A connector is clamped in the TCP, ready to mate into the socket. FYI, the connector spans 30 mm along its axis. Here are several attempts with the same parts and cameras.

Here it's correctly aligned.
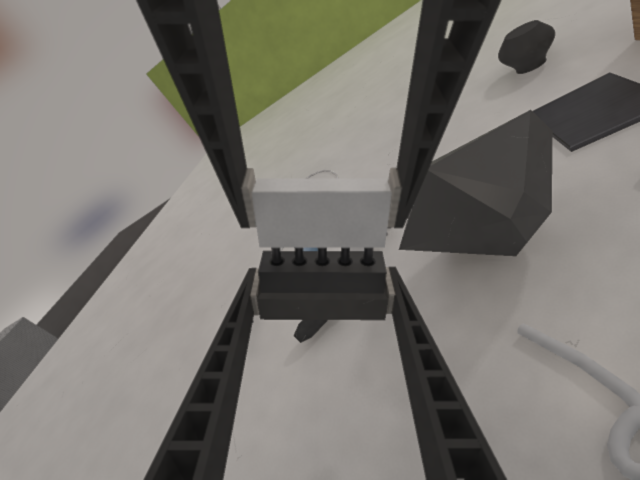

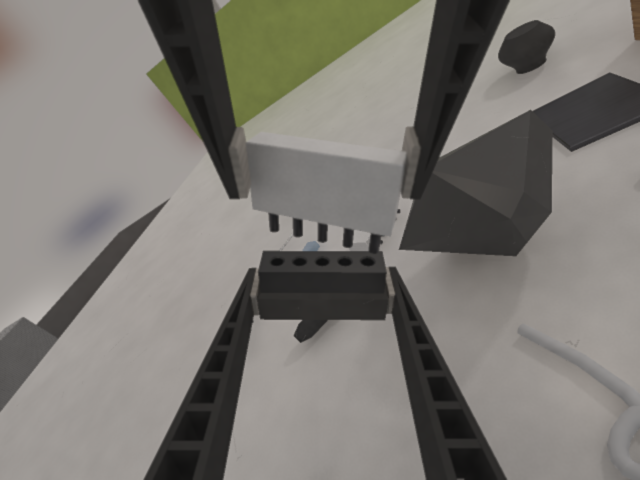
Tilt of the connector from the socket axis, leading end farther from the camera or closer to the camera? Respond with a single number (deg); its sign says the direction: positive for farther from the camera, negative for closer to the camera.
0

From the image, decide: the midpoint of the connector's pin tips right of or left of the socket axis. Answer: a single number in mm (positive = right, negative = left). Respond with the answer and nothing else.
0

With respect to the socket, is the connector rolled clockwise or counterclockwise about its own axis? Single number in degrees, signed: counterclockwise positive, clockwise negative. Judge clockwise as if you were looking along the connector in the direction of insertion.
-17
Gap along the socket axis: 15 mm

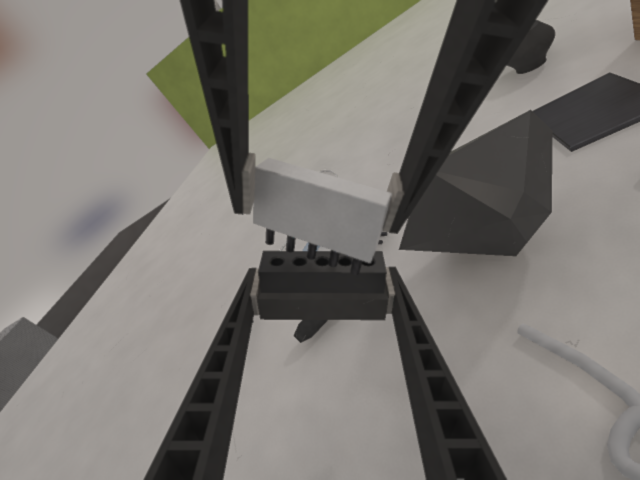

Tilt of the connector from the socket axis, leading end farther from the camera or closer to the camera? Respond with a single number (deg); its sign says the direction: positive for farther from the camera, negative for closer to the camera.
0

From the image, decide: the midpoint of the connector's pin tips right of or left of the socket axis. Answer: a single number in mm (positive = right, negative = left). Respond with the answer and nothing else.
-4

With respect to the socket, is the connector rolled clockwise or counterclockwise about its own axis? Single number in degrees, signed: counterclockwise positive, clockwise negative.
-20
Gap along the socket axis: 3 mm

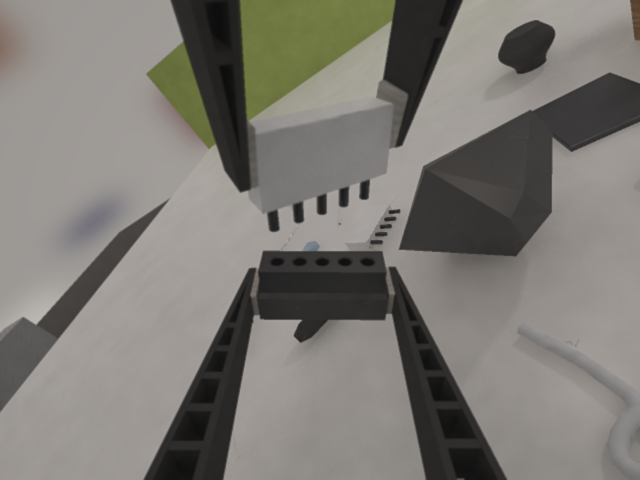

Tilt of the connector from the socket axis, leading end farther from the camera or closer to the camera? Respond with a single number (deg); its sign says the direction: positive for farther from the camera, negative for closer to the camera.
1

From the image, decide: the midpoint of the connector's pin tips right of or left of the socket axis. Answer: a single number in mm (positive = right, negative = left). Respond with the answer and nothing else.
0

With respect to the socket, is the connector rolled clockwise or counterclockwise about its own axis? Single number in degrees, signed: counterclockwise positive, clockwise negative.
33
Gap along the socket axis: 23 mm

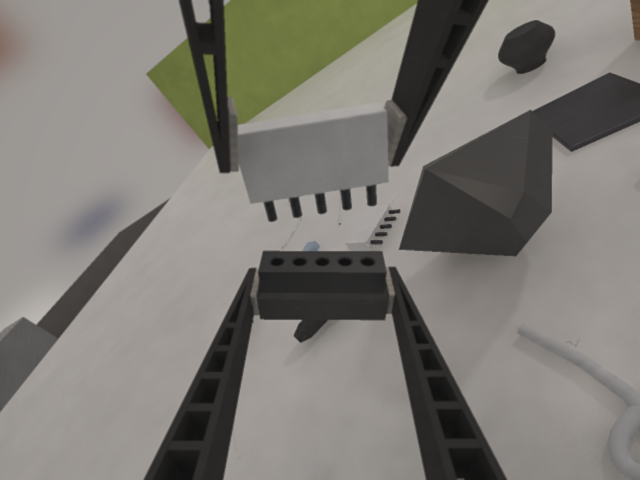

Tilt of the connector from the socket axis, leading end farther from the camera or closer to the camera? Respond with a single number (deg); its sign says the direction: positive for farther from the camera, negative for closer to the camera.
0

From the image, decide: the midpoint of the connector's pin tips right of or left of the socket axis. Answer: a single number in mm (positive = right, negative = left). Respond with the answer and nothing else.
0

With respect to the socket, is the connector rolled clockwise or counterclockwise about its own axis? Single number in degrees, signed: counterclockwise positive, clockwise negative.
5
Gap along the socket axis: 20 mm

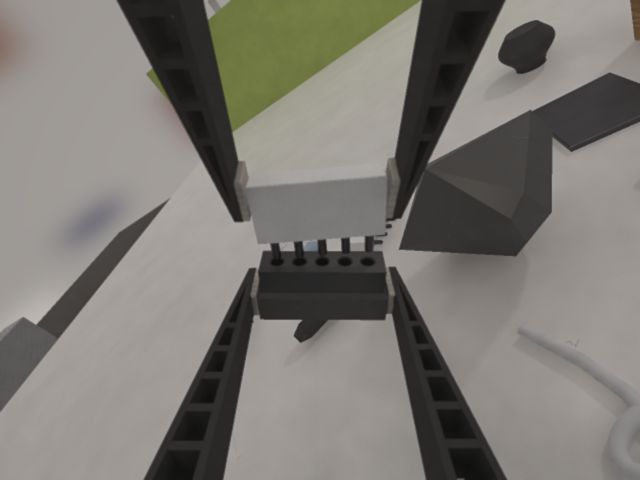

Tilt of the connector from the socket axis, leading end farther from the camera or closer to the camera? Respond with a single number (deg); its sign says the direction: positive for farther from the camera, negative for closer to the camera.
0

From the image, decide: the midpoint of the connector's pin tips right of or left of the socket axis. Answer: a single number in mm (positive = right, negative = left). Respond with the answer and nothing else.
0

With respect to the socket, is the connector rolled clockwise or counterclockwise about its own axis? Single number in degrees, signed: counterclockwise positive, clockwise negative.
2
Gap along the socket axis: 4 mm

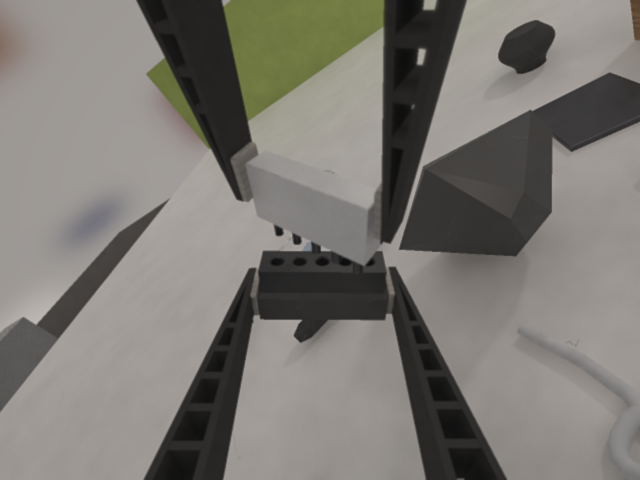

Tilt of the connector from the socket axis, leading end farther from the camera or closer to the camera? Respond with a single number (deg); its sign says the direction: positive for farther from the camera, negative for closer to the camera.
8

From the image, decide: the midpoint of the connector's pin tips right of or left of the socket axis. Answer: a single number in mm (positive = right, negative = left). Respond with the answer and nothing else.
-2

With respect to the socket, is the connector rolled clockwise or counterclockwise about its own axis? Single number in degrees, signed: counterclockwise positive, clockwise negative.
-34
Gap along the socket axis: 7 mm

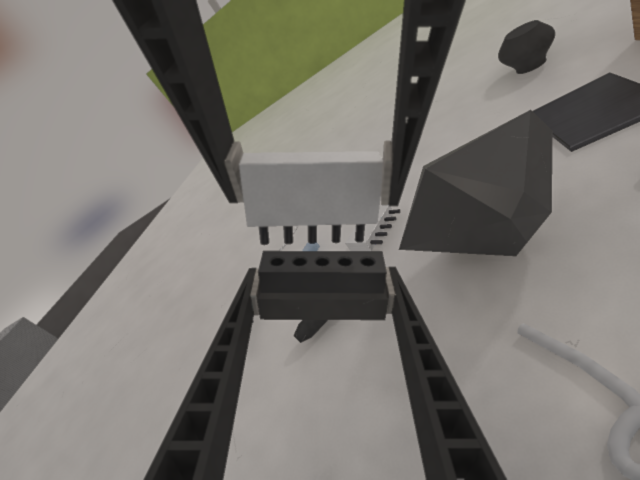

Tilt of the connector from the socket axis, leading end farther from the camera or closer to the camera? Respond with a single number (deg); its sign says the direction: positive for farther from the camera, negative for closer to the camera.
-2

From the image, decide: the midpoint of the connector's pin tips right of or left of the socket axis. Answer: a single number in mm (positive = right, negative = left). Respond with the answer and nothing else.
-3

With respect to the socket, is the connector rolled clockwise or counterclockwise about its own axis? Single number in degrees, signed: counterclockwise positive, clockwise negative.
5
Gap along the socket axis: 9 mm
